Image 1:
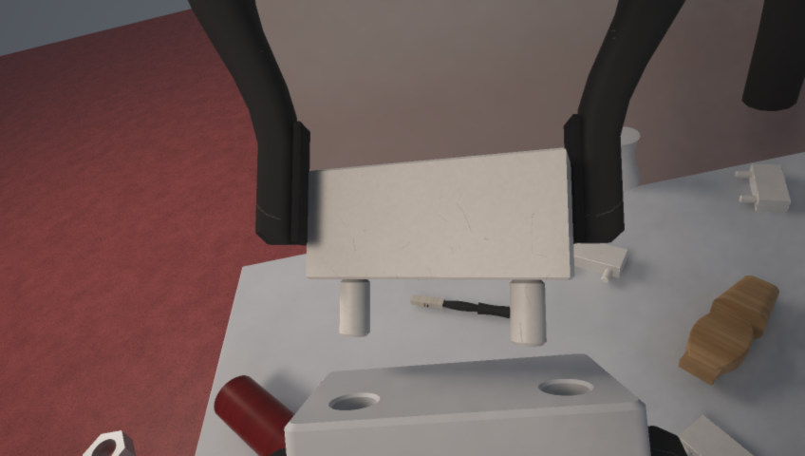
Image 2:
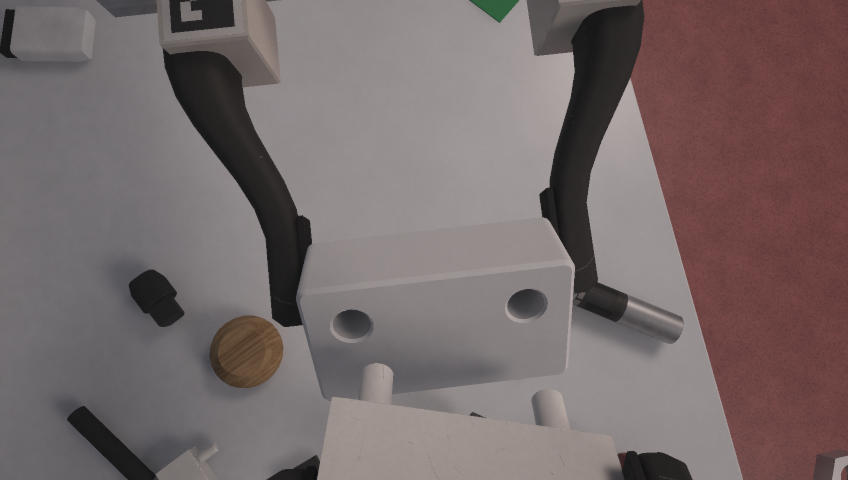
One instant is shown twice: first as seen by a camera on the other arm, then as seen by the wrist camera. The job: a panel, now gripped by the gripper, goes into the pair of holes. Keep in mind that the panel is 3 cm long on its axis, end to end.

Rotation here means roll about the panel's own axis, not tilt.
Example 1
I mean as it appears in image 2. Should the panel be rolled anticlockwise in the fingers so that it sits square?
yes
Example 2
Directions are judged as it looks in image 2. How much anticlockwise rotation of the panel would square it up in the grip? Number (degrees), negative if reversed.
17
